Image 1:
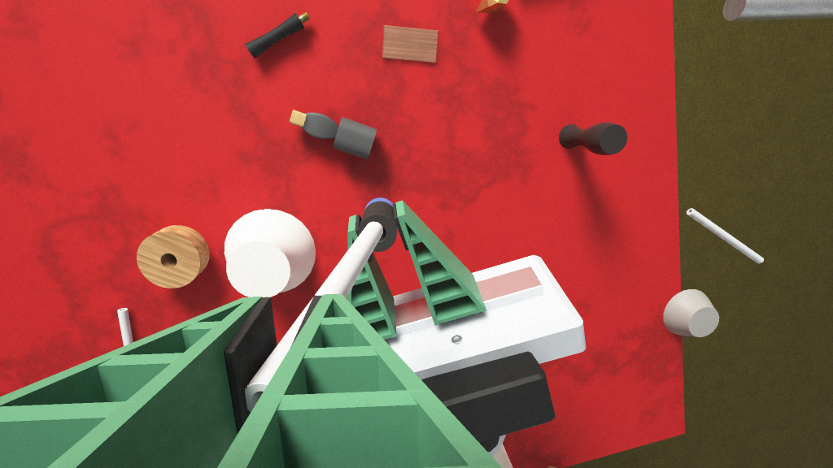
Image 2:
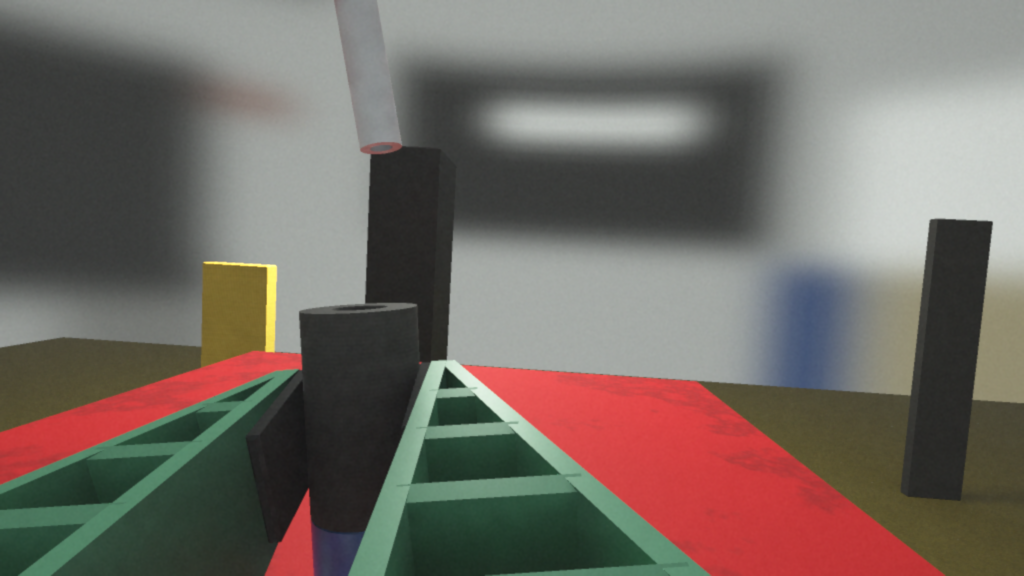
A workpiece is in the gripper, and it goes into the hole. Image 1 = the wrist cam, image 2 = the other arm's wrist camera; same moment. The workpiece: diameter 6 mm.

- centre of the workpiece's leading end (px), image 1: (374, 230)
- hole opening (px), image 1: (377, 233)
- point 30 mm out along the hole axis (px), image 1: (373, 259)
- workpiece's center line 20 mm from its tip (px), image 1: (361, 249)
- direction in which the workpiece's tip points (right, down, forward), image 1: [0.10, -0.29, 0.95]
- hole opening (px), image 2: (359, 307)
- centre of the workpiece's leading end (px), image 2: (381, 148)
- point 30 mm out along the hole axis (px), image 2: (348, 78)
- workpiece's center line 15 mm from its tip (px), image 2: (363, 44)
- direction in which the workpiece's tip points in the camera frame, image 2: [0.17, 0.99, 0.03]
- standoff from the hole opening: 22.6 mm
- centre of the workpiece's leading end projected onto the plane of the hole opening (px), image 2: (388, 302)
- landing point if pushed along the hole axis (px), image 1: (377, 214)
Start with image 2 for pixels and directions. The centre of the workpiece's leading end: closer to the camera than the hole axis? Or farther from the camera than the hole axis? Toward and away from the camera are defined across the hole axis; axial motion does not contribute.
farther
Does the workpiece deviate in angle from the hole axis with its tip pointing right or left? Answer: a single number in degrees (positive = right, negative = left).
+7
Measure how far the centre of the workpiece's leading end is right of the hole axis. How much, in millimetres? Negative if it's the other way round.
+3.9
